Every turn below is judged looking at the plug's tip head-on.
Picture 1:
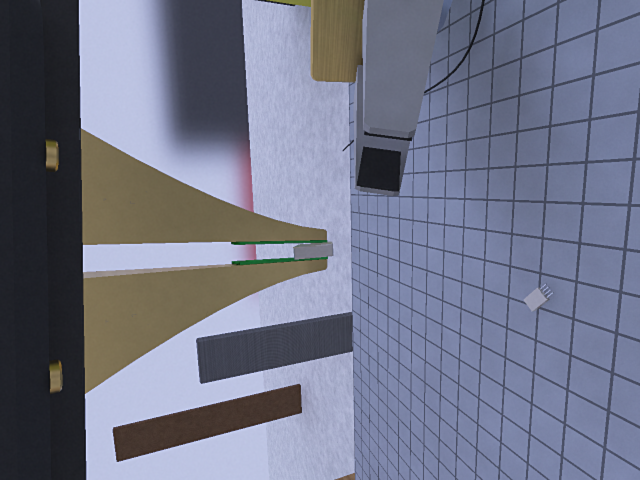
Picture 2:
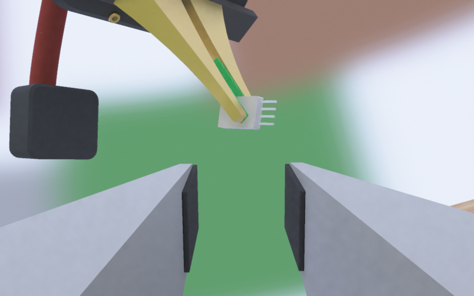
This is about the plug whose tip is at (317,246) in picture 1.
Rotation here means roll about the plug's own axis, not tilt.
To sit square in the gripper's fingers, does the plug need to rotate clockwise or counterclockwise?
Counterclockwise
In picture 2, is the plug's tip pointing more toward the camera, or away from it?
Toward
